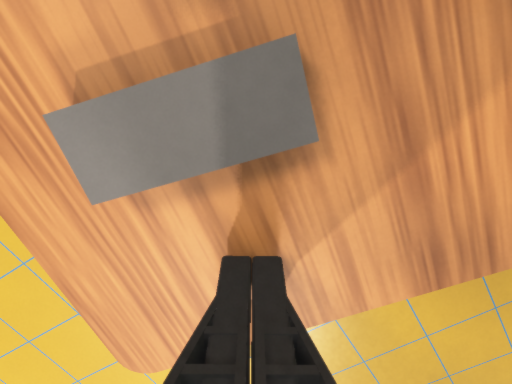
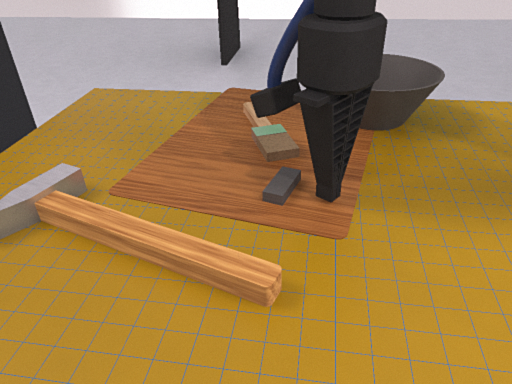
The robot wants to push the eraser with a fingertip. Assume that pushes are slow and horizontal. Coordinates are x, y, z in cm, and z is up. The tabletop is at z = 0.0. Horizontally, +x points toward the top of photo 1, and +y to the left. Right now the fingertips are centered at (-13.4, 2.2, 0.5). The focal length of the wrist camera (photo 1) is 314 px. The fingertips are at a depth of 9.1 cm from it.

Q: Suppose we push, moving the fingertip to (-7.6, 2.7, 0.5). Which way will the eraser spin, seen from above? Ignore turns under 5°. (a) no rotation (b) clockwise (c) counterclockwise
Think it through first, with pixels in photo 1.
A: The push goes from (251, 283) to (228, 66).
In photo 1, it goes mostly up.
The center of mass is at (188, 123).
The push's line passes right of the center of mass.
Pushing up, right of the center of mass, turns it counterclockwise.
Answer: c

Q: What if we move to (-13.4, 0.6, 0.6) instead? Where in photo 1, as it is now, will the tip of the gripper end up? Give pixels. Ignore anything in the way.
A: (307, 286)

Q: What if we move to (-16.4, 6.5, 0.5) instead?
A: (119, 356)

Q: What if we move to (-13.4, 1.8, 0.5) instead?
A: (265, 285)

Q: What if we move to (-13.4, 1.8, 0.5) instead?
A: (263, 283)
